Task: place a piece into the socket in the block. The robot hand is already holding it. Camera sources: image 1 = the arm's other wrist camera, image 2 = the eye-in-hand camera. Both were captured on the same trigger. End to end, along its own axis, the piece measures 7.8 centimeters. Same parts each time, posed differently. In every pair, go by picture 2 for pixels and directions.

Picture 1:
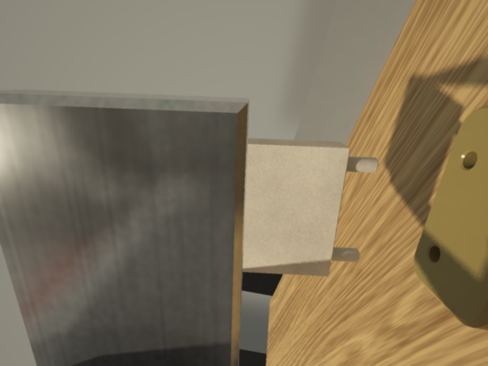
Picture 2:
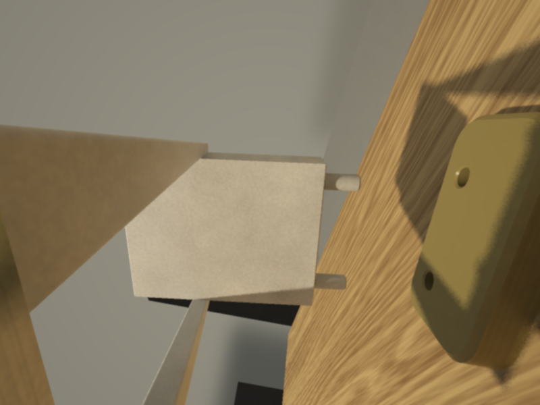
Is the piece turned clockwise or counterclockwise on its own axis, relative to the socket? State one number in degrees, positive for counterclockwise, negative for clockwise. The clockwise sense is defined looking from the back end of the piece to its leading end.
-6
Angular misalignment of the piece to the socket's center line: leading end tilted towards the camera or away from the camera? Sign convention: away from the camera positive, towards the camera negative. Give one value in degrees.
-1
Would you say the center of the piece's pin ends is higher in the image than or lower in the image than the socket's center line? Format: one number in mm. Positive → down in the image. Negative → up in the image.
7
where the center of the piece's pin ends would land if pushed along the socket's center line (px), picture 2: [438, 251]
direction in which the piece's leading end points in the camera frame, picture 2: [1.00, 0.05, -0.02]

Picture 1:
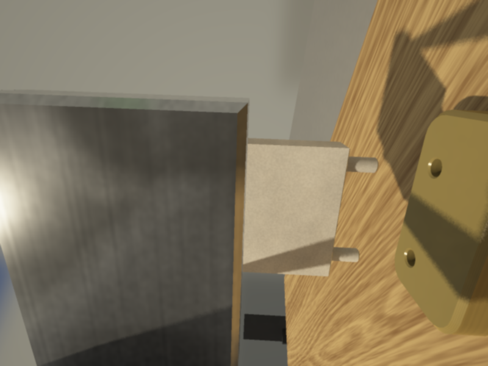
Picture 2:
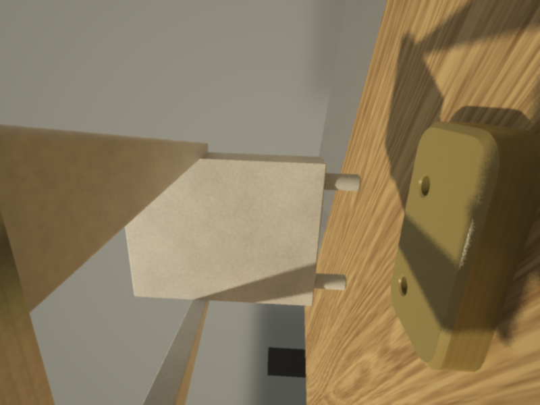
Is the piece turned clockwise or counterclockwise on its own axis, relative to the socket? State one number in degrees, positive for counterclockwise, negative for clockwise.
0
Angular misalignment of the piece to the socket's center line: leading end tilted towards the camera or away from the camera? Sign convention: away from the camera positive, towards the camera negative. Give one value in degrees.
0
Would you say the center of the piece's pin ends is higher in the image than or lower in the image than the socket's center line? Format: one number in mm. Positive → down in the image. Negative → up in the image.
0
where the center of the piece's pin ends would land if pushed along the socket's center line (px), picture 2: [412, 238]
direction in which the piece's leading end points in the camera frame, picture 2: [1.00, 0.05, -0.02]
